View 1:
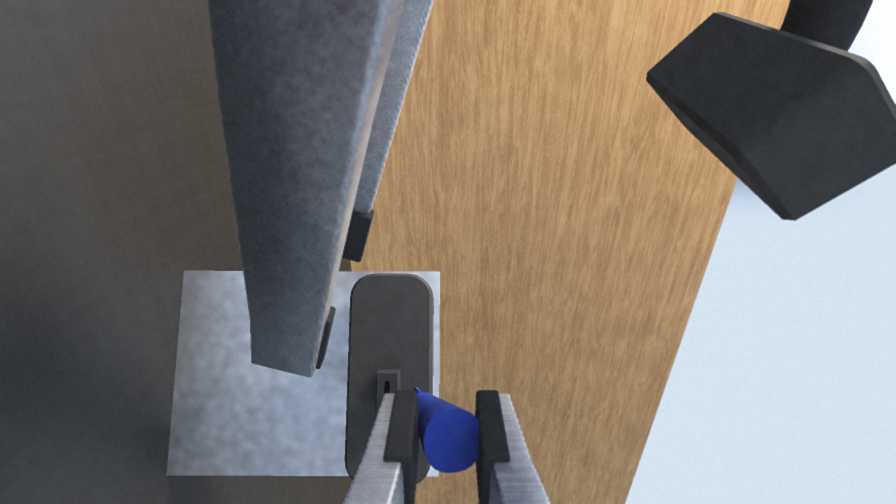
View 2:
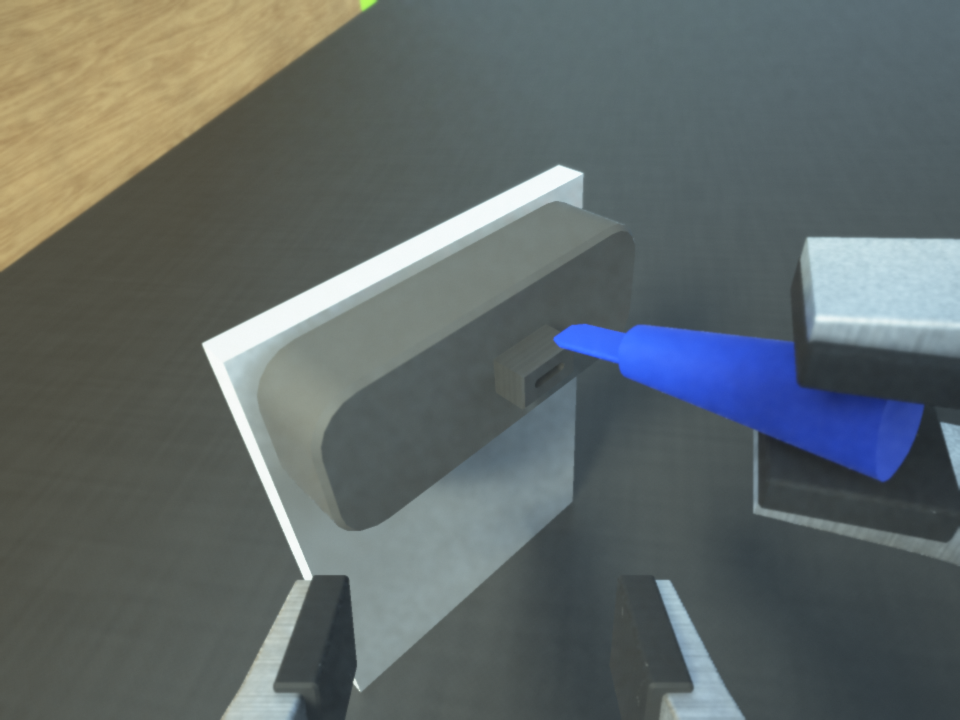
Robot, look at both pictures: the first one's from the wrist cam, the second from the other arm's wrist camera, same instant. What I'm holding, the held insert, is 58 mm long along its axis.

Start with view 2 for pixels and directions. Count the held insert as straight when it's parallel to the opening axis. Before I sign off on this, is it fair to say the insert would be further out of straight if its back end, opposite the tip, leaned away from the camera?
No

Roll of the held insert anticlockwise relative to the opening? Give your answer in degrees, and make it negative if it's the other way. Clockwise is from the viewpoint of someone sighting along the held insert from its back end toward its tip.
0

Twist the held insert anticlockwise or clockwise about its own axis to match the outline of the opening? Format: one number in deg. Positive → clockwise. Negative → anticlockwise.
0

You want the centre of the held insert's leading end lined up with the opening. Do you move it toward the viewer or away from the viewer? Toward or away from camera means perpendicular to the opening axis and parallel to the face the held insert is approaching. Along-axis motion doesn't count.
Away

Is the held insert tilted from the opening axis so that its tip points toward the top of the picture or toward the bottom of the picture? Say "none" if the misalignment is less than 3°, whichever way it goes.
Down

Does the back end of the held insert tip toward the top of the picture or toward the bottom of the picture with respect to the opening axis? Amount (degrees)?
Up, 10°
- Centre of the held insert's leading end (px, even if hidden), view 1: (414, 396)
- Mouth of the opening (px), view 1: (386, 392)
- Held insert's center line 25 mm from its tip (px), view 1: (427, 410)
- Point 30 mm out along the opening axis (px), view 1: (373, 410)
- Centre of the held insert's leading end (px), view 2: (563, 333)
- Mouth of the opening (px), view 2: (549, 374)
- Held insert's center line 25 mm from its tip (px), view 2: (676, 361)
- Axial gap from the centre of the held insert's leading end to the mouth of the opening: 3 mm
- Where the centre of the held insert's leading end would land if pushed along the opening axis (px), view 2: (553, 327)
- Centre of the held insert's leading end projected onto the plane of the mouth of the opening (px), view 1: (415, 394)
